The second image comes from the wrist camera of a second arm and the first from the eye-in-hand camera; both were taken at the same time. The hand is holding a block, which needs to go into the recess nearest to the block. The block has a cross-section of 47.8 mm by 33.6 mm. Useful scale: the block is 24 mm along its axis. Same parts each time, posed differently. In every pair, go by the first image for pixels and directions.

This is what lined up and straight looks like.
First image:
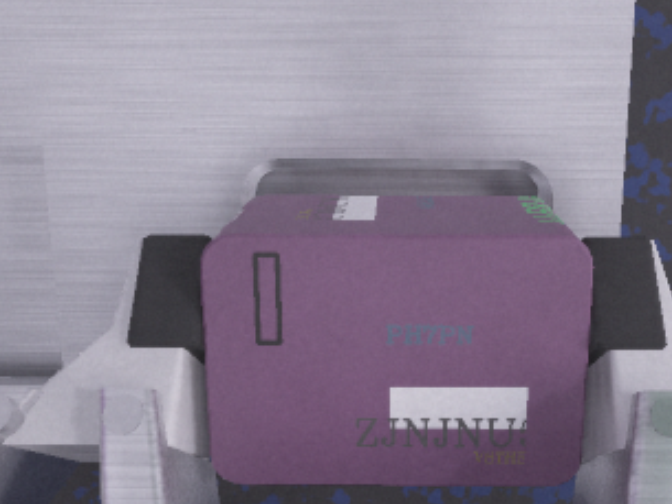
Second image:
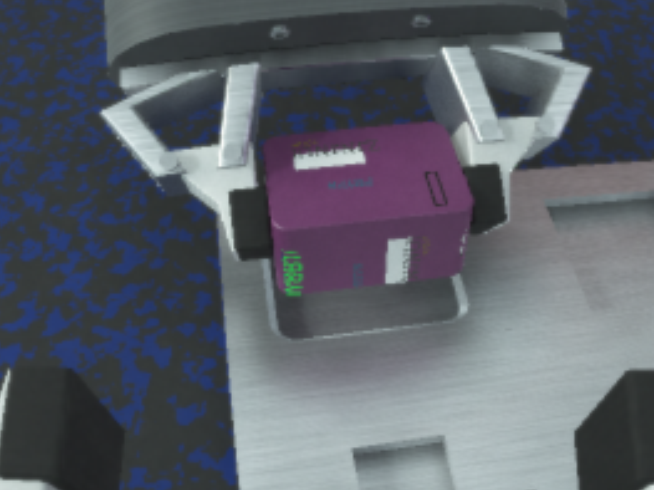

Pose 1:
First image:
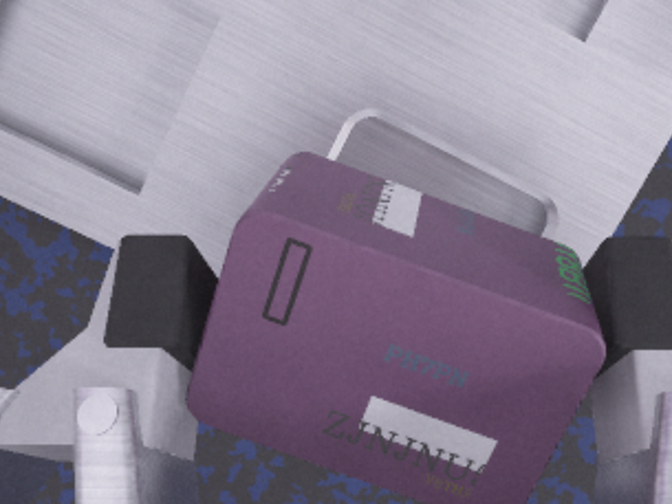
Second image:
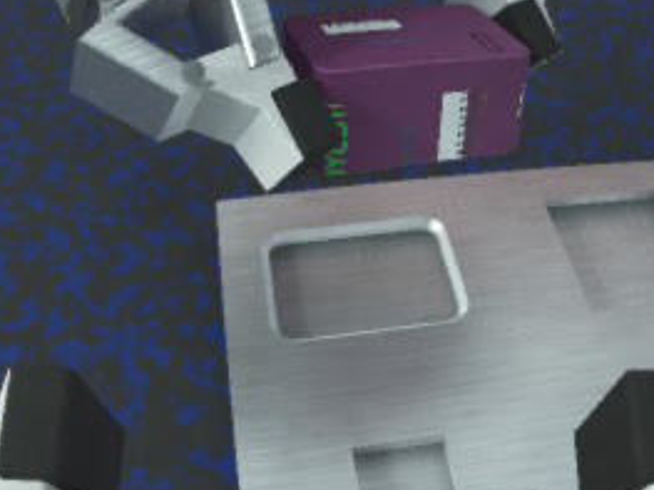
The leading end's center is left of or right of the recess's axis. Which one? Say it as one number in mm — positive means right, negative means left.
-6.5
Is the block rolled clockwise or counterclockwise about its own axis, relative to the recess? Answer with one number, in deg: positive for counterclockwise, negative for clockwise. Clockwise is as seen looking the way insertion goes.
8
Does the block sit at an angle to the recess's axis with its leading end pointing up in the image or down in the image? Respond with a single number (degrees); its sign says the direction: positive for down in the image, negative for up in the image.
-9
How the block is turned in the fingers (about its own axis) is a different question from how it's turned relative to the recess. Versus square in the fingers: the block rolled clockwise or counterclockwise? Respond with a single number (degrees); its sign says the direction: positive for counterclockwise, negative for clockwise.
-19
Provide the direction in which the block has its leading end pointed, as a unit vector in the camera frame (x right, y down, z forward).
[0.11, -0.35, 0.93]

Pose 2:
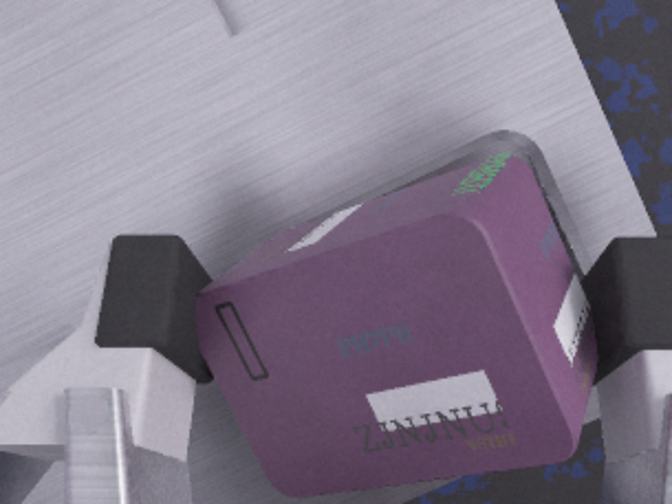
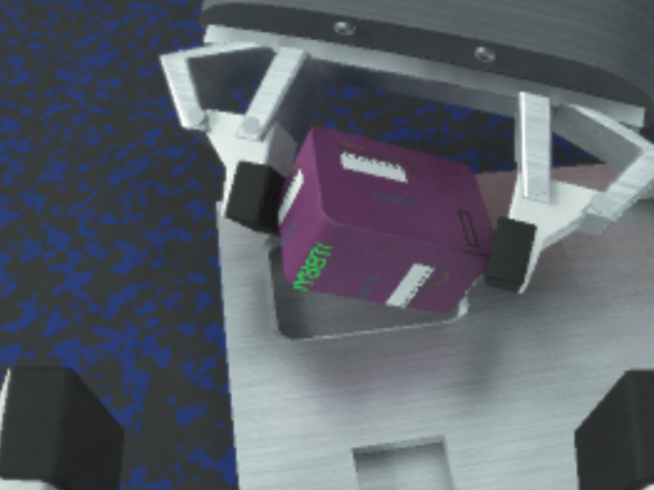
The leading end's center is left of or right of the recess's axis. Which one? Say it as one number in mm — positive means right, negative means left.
-1.3
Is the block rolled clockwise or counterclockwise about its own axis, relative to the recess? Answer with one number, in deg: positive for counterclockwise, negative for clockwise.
-2
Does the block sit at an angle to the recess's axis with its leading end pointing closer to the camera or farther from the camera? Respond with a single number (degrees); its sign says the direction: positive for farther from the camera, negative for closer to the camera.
-6
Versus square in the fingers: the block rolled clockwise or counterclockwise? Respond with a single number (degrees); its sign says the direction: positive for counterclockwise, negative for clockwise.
26
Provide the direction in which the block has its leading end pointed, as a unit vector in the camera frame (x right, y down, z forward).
[0.38, -0.32, 0.87]
